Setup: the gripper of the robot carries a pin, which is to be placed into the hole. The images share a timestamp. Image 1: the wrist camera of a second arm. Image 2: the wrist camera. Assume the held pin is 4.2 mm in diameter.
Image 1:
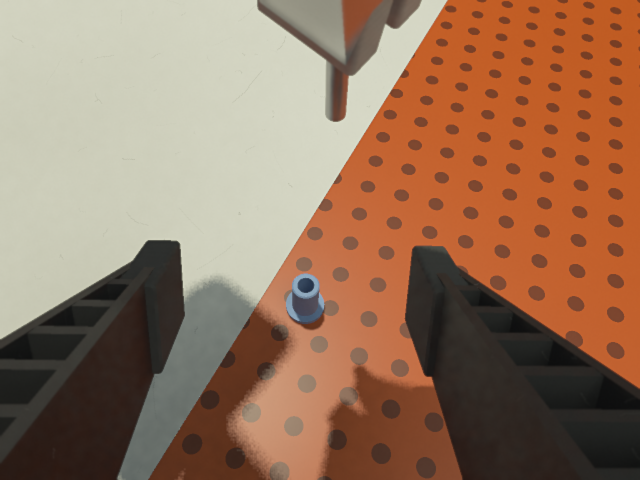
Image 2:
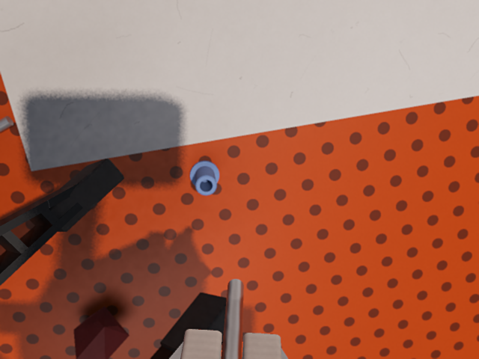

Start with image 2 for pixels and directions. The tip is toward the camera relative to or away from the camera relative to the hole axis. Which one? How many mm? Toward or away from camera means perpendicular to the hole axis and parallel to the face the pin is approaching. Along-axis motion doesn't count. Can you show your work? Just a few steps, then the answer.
Image 2: tip at (235, 285), hole at (206, 185)
Image 1: tip at (335, 113), hole at (305, 285)
Let g be the gap along the axis, d the offset away from image 2's camera, and s the offset to the right in image 2
s ≈ 3.8 mm
In image 2 it looks 26.6 mm out along the axis: 0.33 g + 0.94 d - 0.03 s = 26.6
In image 1 it looks 34.1 mm out along the axis: 0.45 g - 0.39 d + 0.8 s = 34.1
Solving: g = 71.8 mm, d = 3.2 mm
Final answer: 3.2 mm away
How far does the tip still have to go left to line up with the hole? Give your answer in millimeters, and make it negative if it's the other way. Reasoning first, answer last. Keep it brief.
Tip at (235, 285), hole at (206, 185)
Gap along the axis ≈ 71.8 mm
Pushed straight in, it lands at (216, 191)
Its miss has a component of 9.4 px right
Scale that way ≈ 2.47 px/mm
Offset = 9.4 / 2.47 = 3.8 mm
Final answer: 3.8
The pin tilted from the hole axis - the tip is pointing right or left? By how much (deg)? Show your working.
Tip at (235, 285)
20 mm back along its center line: (232, 340)
If it were straight, that would be at (245, 335)
The difference has a component of 13.8 px left
At about 4.65 px/mm, that's 13.8 / 4.65 = 3.0 mm
Its back end leans asin(3.0 / 20) = 9° that way, so its tip points right
Final answer: 9° right
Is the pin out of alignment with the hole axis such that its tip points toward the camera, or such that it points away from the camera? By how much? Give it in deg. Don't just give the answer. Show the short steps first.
Tip at (235, 285)
20 mm back along its center line: (232, 340)
If it were straight, that would be at (245, 335)
The difference has a component of 2.6 px away from the camera
At about 3.86 px/mm, that's 2.6 / 3.86 = 0.7 mm
Its back end leans asin(0.7 / 20) = 2° that way, so its tip points toward the camera
Final answer: 2° toward
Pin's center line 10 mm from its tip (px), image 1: (337, 79)
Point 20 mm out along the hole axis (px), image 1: (307, 252)
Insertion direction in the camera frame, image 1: [-0.04, 0.53, 0.85]
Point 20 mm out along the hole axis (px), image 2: (208, 203)
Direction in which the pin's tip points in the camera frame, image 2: [0.03, -0.36, 0.93]
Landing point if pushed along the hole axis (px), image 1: (320, 280)
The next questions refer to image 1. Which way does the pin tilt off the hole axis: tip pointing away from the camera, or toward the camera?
Away
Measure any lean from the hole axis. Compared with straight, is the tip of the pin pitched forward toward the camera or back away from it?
The tip is pitched back away from the camera.
